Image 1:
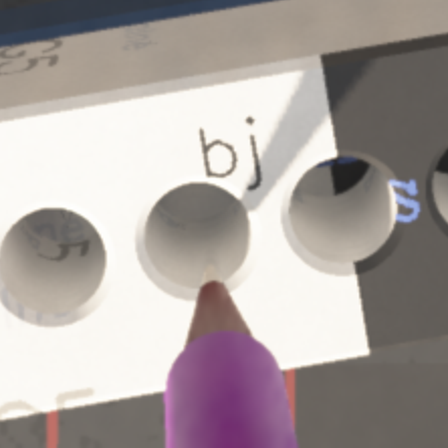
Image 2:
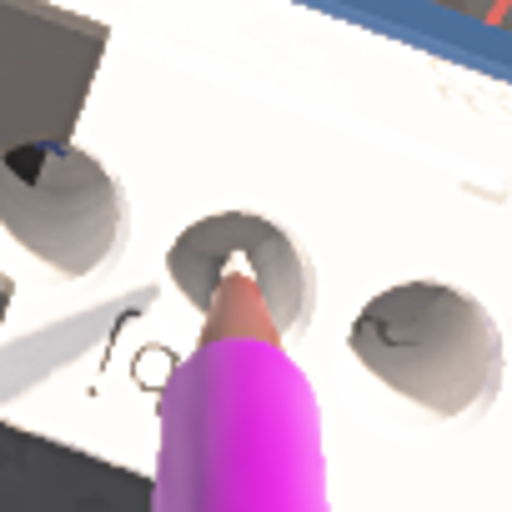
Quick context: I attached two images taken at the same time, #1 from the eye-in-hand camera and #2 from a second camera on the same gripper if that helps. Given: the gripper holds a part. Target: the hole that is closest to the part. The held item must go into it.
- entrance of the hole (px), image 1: (198,238)
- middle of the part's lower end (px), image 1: (210,269)
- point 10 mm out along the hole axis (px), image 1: (199,268)
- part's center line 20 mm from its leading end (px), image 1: (218,335)
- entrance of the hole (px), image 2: (232,289)
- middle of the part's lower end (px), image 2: (237,258)
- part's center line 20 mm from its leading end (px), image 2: (238,345)
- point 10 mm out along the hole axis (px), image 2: (235,333)
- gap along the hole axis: 1.7 mm
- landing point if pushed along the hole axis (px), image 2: (236,251)
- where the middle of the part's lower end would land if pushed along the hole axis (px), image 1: (210,264)
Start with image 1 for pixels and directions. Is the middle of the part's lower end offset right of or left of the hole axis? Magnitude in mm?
1.7 mm right
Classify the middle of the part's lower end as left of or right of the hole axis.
right
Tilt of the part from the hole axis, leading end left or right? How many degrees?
1.8° left
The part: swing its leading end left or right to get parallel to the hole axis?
right
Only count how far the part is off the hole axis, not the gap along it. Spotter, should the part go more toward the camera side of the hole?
Yes
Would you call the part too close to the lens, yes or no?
No
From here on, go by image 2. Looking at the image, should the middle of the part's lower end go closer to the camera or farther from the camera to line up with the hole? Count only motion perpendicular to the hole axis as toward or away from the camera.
farther
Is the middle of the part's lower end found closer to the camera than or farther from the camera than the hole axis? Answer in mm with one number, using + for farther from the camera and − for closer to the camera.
-4.4
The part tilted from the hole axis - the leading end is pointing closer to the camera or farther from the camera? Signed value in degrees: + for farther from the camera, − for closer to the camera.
+0.8
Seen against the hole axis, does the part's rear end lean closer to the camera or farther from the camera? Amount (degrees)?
0.8° closer
